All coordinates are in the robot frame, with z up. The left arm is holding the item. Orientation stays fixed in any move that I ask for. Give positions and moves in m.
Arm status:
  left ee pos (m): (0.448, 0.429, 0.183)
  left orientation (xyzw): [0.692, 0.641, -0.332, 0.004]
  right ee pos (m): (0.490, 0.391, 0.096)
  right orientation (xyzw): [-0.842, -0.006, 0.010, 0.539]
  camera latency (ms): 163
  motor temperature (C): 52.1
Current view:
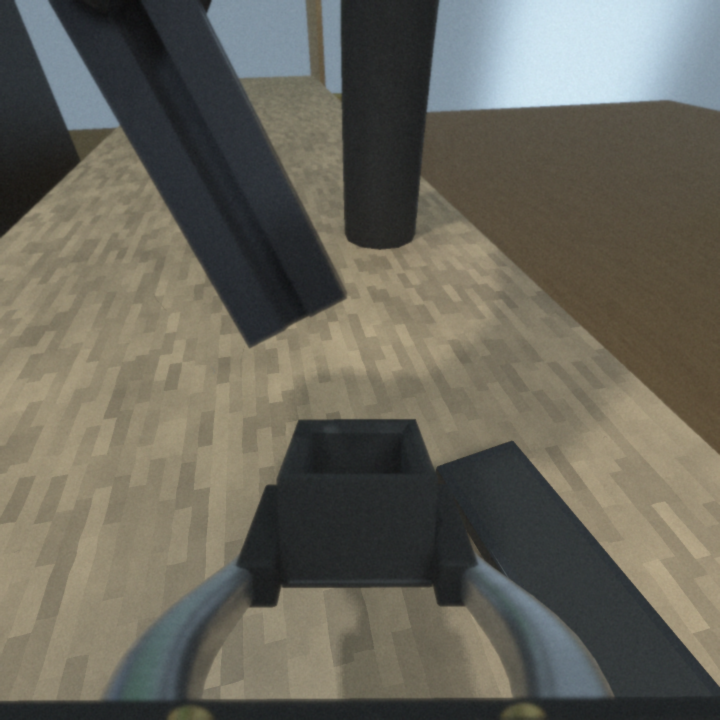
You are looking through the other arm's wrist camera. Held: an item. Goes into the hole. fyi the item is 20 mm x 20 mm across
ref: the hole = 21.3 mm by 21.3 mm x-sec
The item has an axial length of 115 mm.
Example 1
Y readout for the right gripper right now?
0.391
